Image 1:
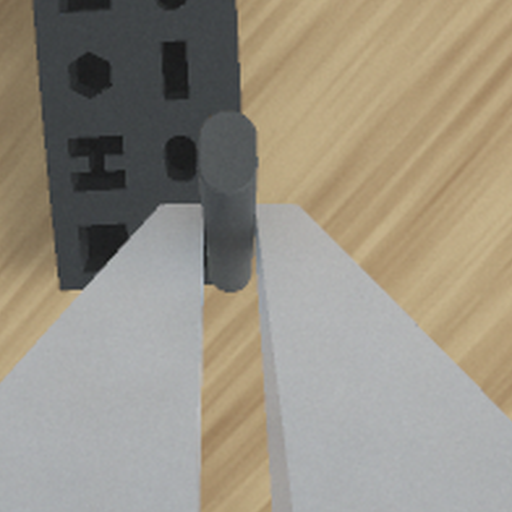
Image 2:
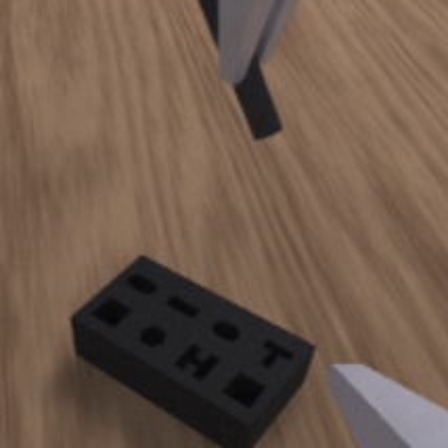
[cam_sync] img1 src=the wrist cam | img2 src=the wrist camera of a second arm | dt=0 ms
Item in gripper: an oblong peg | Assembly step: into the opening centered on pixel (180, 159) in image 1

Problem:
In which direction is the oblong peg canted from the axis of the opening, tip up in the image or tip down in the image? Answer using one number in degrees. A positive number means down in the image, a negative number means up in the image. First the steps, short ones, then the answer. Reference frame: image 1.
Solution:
Tip at [230, 261]
30 mm back along its center line: [229, 202]
If it were straight, that would be at [234, 329]
The difference has a component of 114.2 px up in the image
At about 6.67 px/mm, that's 114.2 / 6.67 = 17.1 mm
Its rear end leans asin(17.1 / 30) = 35° that way, so its tip points down in the image
Answer: 35

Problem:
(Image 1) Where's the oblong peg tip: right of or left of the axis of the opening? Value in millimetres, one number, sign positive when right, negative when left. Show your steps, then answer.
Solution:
Tip at [230, 261], opening at [180, 159]
Gap along the axis ≈ 91.2 mm
Pushed straight in, it lands at [224, 152]
Its miss has a component of 43.6 px right
Scale that way ≈ 3.74 px/mm
Offset = 43.6 / 3.74 = 11.7 mm
Answer: 11.7

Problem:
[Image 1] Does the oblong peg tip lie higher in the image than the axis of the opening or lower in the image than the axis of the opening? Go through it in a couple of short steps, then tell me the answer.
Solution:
Tip at [230, 261], opening at [180, 159]
Gap along the axis ≈ 91.2 mm
Pushed straight in, it lands at [224, 152]
Its miss has a component of 6.7 px up in the image
Scale that way ≈ 3.65 px/mm
Offset = 6.7 / 3.65 = 1.8 mm
Answer: higher
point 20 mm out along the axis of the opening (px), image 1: [177, 176]
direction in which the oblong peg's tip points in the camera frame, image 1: [0.02, 0.33, 0.94]
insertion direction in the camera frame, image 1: [0.00, -0.27, 0.96]
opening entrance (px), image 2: [226, 330]
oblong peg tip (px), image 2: [268, 134]
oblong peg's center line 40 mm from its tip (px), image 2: [222, 16]
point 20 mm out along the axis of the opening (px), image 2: [230, 299]
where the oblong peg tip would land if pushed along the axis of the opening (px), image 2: [238, 314]
